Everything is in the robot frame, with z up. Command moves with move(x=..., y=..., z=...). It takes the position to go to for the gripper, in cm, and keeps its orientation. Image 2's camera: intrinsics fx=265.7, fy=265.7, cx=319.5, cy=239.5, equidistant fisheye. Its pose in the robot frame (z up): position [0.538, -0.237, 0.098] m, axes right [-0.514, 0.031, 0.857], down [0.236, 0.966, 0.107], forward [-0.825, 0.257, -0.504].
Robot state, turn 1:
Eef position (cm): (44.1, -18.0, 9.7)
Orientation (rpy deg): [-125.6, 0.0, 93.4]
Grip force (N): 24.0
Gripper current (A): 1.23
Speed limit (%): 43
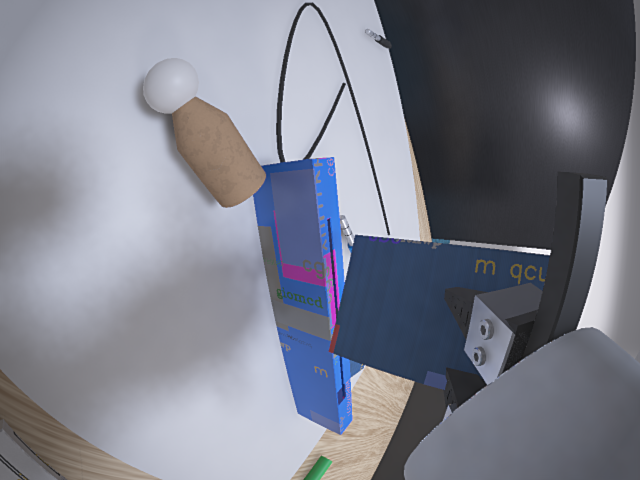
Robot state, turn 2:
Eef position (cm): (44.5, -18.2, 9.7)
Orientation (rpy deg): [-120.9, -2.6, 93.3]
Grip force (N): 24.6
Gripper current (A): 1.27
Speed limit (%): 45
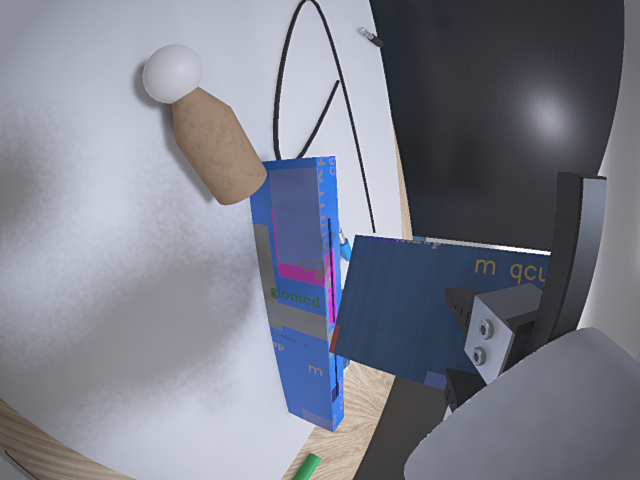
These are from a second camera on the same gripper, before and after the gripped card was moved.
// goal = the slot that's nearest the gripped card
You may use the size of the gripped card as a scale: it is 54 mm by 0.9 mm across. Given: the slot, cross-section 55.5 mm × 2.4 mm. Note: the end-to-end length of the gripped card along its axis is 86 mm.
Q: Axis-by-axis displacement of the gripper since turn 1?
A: (0.4, -0.2, 0.0)

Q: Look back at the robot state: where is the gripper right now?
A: (44.5, -18.2, 9.7)
